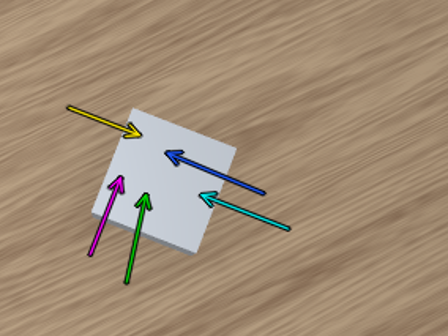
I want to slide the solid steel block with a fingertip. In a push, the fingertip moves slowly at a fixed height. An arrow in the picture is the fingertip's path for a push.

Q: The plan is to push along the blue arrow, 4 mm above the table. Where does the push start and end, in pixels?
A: From (263, 193) to (167, 153)

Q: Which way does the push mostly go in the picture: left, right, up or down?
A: left

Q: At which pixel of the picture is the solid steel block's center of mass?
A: (162, 183)

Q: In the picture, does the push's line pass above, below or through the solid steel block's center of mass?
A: Above it

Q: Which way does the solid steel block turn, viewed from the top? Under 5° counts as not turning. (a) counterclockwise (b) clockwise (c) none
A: a
